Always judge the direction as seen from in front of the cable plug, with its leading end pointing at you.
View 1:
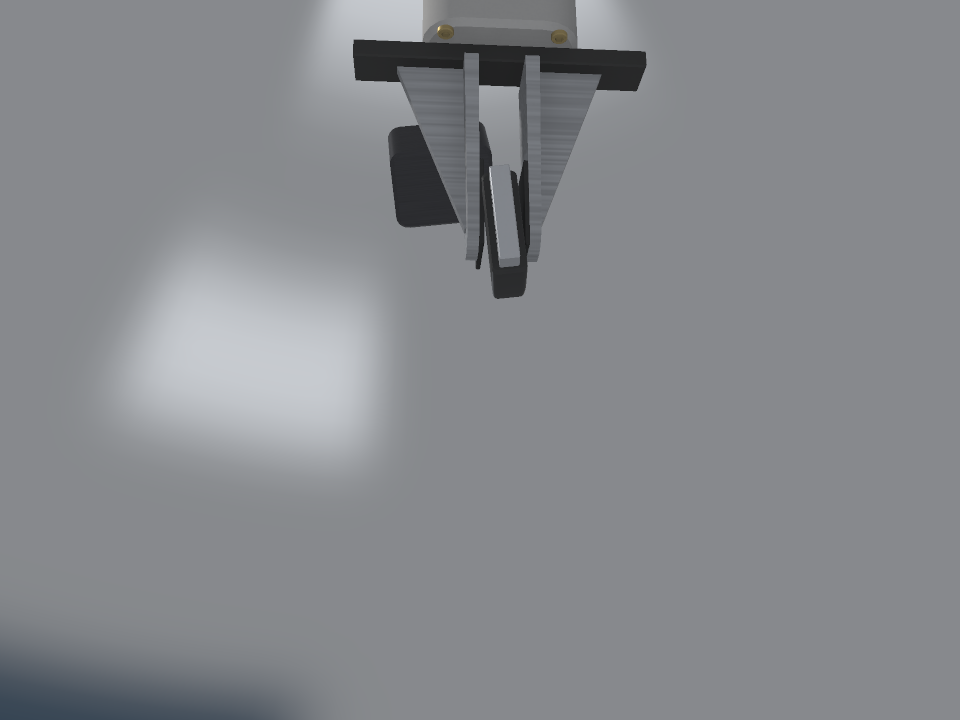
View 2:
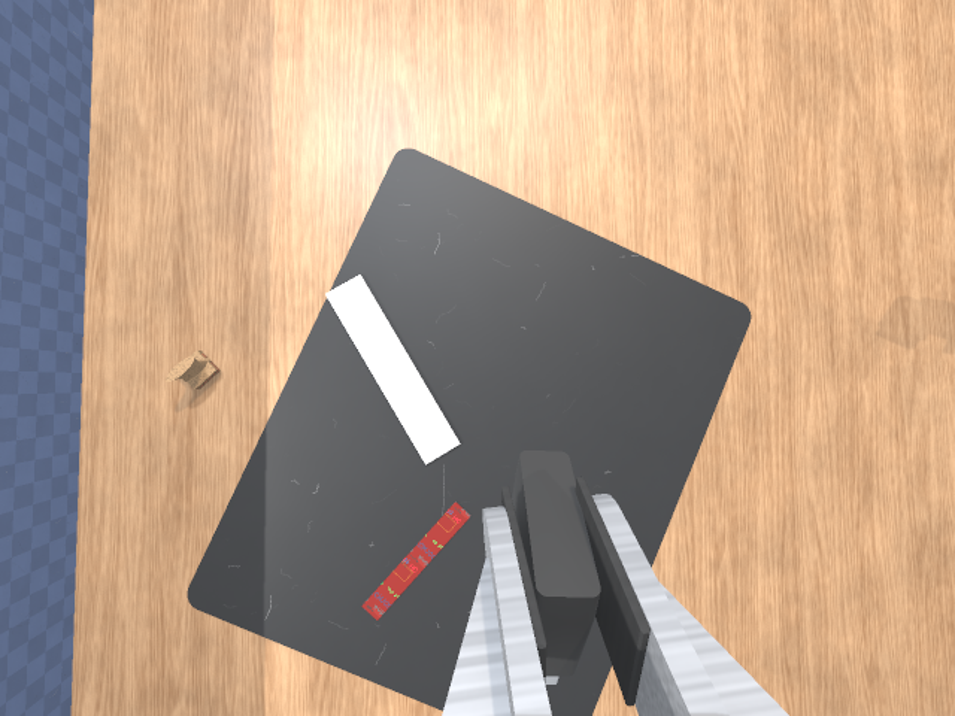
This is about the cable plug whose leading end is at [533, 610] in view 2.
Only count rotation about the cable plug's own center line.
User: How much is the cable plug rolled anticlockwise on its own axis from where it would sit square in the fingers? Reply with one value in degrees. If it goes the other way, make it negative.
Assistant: 6
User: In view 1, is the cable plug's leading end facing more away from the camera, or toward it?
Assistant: Toward
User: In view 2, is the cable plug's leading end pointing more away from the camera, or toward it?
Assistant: Away
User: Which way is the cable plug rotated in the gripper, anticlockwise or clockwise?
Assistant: Anticlockwise
